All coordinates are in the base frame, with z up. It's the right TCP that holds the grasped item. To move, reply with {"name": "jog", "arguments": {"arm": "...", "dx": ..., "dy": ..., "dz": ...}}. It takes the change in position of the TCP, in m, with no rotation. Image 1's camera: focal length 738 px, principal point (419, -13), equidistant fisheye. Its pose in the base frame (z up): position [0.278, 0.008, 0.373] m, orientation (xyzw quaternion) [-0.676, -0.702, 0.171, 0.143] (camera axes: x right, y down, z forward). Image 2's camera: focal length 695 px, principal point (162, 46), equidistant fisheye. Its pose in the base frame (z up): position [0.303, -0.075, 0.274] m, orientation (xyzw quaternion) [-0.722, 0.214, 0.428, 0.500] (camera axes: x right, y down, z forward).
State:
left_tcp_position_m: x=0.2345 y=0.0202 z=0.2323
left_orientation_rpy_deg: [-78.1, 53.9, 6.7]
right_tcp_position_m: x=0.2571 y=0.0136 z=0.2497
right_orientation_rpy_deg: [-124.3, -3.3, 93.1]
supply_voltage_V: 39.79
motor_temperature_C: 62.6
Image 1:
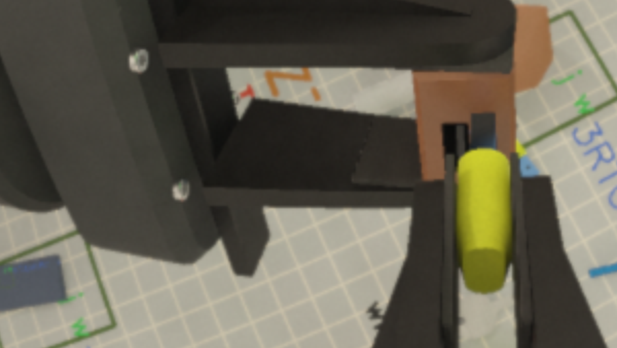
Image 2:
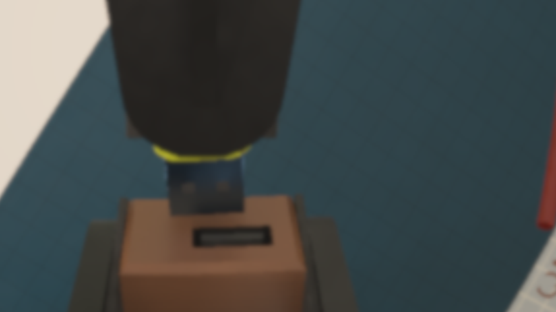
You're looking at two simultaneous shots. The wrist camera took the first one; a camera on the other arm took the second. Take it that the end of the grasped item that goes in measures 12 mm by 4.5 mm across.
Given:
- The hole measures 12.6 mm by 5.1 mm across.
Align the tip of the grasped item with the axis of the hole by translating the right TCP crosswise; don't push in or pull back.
{"name": "jog", "arguments": {"arm": "right", "dx": 0.0025, "dy": -0.0050, "dz": -0.0034}}
